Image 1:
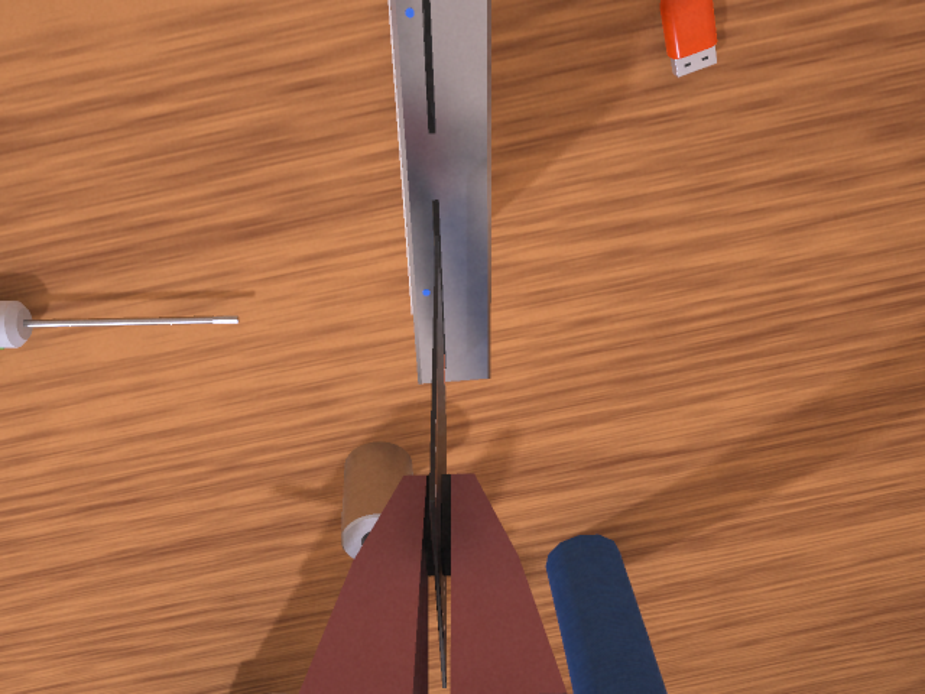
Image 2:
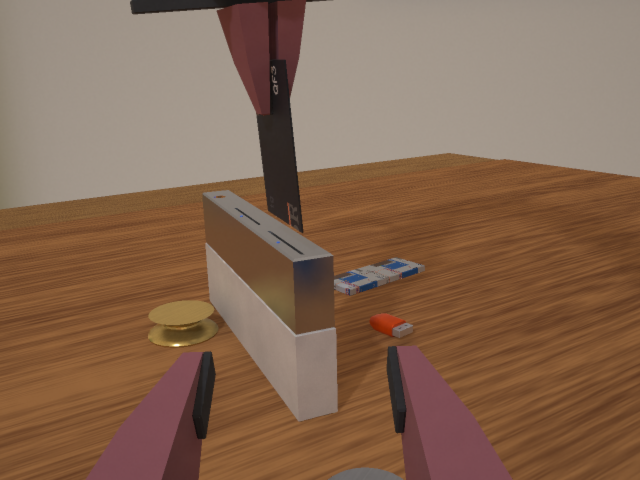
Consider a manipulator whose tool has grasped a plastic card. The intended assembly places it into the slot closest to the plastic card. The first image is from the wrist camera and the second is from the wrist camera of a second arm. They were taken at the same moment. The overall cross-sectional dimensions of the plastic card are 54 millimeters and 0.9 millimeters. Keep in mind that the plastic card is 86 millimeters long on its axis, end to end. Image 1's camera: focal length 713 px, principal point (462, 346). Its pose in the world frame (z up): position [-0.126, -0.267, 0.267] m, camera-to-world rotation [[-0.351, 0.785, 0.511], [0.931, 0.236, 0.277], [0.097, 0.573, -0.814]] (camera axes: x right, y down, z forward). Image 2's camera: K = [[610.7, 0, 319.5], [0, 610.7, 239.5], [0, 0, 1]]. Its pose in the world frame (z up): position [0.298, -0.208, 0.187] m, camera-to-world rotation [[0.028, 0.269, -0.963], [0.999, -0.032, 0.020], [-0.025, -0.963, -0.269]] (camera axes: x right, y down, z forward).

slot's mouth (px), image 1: (439, 291)
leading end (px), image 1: (441, 325)
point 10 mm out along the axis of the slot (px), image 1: (442, 309)
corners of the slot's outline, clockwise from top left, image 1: (431, 201), (439, 201), (446, 367), (440, 367)
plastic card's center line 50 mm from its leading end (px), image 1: (440, 457)
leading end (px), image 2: (284, 221)
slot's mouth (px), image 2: (284, 241)
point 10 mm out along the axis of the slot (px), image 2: (283, 224)
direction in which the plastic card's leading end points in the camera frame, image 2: [0.09, 0.95, 0.31]
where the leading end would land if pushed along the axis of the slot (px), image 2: (285, 243)
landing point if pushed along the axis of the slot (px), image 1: (437, 300)

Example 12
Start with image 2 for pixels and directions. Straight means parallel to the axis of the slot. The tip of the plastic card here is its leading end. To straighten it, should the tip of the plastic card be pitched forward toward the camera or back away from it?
The tip should be pitched forward toward the camera.

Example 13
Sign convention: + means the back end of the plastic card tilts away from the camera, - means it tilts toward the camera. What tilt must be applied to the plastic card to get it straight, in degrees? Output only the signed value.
+2

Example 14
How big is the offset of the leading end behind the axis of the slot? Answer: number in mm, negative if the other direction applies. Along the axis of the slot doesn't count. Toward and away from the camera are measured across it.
-3.2

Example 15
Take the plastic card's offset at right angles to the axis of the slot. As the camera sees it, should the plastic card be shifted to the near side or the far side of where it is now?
the far side

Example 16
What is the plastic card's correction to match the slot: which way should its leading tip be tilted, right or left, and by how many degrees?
Left, 4 degrees

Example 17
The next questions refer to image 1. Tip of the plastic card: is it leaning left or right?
Right.

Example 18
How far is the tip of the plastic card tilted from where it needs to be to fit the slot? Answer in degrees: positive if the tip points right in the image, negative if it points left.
+5°
